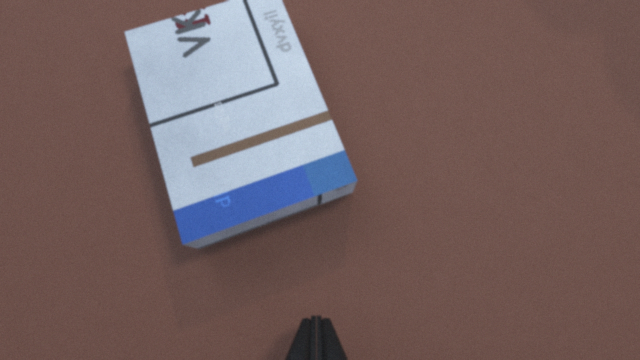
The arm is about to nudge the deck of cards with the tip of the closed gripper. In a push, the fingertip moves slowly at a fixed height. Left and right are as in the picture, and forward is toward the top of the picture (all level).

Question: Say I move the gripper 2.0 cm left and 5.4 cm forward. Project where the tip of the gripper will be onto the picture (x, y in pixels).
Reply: (259, 169)

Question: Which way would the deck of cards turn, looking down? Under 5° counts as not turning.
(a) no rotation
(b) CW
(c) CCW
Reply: a

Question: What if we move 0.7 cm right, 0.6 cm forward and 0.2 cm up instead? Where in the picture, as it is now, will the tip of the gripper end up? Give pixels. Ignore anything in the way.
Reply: (338, 314)

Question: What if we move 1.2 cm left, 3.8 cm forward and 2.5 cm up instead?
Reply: (271, 200)
